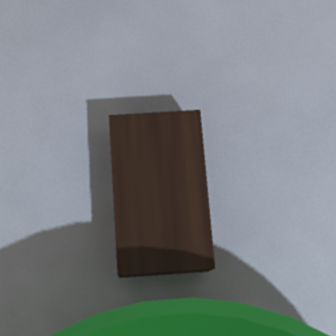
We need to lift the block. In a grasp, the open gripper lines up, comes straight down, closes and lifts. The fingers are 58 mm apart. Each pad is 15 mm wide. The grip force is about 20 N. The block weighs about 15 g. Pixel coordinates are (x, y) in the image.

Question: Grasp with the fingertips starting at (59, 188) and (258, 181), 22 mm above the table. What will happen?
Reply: The fingers miss it, and close on air.
